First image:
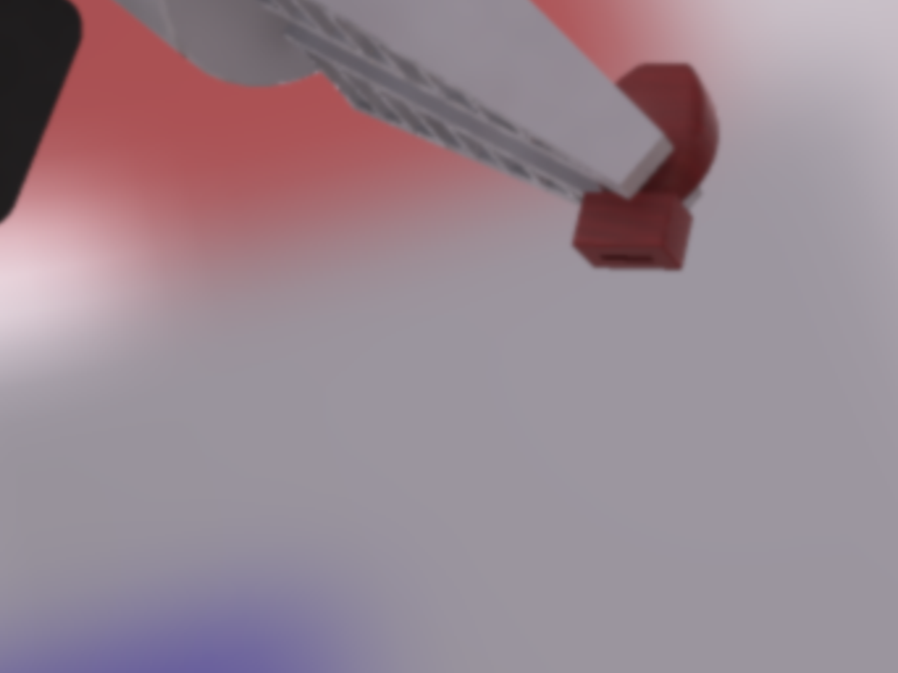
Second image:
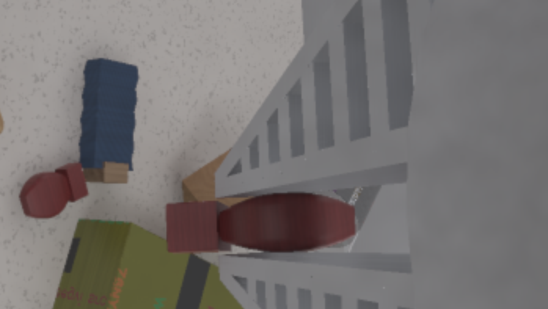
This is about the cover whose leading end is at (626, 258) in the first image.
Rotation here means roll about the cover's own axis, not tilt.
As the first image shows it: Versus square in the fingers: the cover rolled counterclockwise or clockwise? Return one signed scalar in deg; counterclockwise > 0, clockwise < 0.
3

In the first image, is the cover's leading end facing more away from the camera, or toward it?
toward

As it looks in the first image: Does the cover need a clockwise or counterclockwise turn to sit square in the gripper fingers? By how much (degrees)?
3° clockwise

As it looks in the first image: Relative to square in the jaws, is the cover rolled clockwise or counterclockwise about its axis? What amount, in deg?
3° counterclockwise
